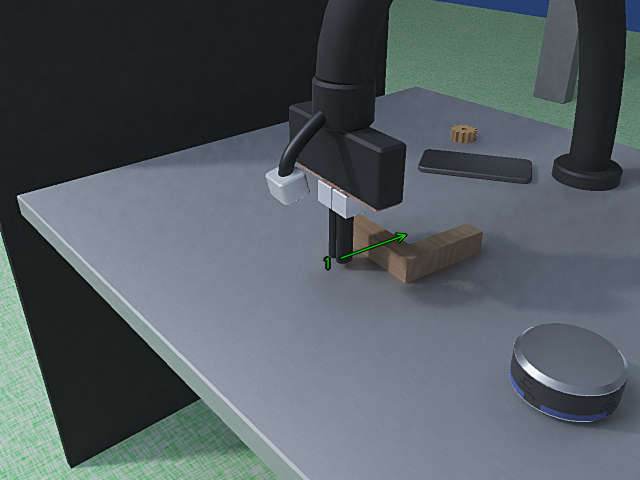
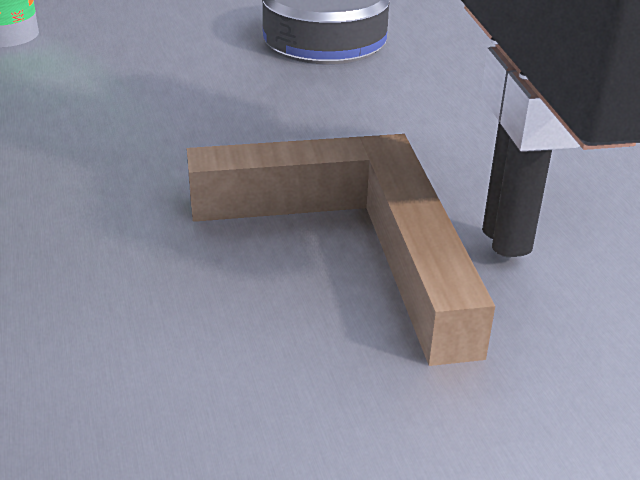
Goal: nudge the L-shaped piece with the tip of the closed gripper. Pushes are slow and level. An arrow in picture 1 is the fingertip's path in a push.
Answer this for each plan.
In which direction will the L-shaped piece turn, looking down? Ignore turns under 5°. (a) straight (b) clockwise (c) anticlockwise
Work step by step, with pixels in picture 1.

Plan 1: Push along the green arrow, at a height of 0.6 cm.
Center of mass: [400, 243]
Path: [340, 258] to [405, 235]
Looking along the push, its line passes 2.2 cm left of the center of mass.
Pushing on the left turns it clockwise.
Answer: b
